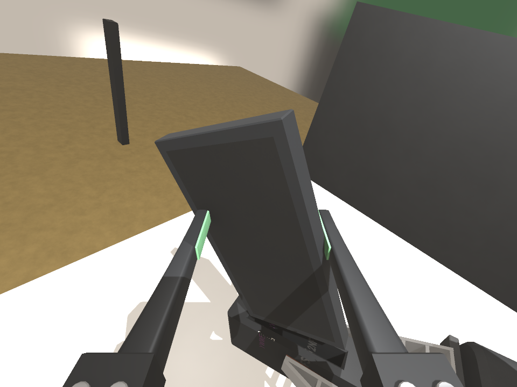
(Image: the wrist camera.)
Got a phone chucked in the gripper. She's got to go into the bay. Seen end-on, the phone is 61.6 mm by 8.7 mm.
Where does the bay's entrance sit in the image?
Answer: [293, 333]
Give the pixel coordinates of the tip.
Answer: [294, 324]
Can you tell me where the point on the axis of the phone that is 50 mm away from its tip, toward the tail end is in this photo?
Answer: [271, 268]
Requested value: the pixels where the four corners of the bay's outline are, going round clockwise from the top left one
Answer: [254, 305], [346, 351], [342, 367], [247, 316]
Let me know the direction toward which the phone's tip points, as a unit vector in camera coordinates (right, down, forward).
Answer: [0.30, 0.83, 0.47]
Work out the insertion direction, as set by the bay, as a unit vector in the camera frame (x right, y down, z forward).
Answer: [0.00, 0.86, 0.52]
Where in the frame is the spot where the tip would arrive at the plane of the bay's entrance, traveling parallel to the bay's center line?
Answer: [293, 332]
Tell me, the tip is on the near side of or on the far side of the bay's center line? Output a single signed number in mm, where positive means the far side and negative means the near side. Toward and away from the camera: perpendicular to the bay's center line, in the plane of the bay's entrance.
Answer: 0.2
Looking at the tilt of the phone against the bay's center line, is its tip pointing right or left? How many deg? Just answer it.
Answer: Right, 17°
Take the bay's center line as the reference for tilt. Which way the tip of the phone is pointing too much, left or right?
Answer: It points too much to the right.
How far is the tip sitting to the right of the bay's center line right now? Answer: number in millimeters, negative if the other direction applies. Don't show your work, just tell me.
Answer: 0.1
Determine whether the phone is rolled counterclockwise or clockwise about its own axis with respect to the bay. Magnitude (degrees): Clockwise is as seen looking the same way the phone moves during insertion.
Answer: 0°
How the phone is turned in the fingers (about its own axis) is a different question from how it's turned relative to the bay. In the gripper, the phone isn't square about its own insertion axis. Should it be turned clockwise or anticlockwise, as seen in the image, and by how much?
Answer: anticlockwise, 29°
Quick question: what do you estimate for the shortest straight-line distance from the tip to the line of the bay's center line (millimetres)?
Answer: 0.2 mm
